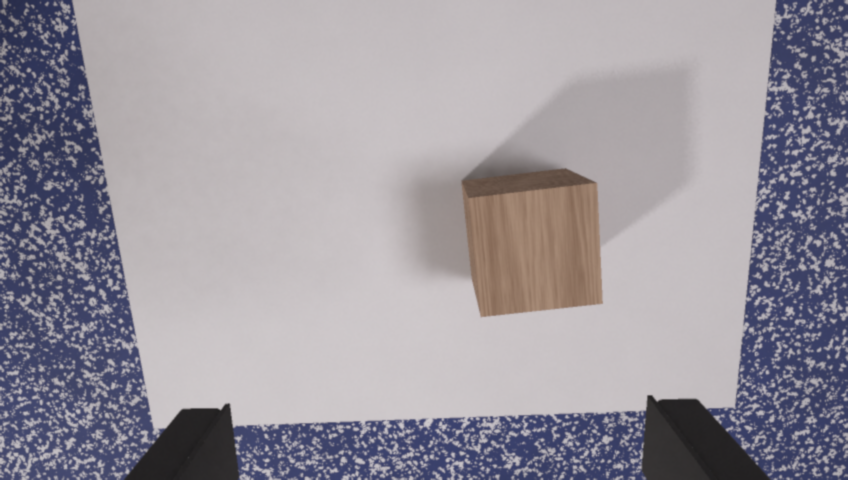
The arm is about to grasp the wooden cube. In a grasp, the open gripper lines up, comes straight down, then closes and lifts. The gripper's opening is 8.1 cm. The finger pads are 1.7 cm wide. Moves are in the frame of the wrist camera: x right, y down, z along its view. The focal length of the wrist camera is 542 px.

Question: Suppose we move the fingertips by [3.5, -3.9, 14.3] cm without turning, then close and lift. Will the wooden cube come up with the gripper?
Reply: Yes.
